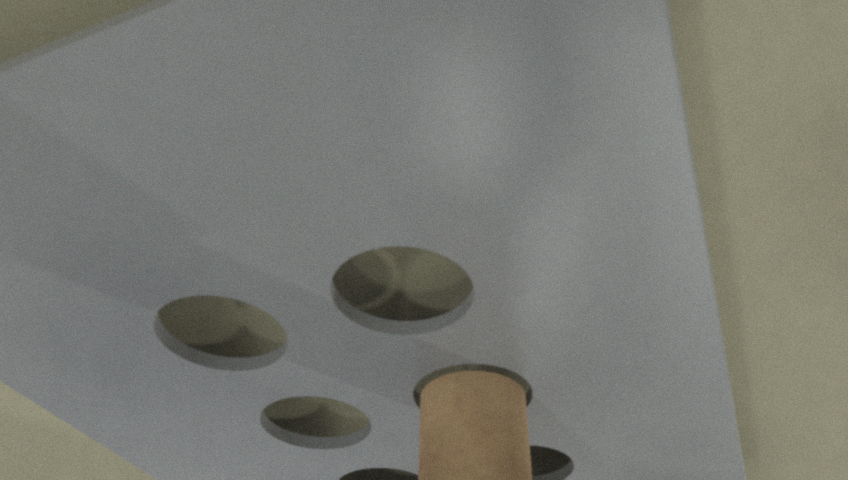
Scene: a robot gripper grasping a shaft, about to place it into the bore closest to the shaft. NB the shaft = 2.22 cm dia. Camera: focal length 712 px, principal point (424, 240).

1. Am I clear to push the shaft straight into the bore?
Yes. It's lined up and straight, so slide it straight in.
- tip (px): (472, 398)
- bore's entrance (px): (472, 396)
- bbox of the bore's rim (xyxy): [413, 363, 532, 424]
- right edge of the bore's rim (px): (532, 395)
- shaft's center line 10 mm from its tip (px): (473, 442)
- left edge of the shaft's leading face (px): (420, 399)
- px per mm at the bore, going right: 4.7
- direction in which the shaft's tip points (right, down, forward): [0.02, -0.74, 0.67]

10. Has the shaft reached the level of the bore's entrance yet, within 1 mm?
yes
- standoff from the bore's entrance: 0.2 mm
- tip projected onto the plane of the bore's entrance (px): (472, 398)
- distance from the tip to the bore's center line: 0.8 mm
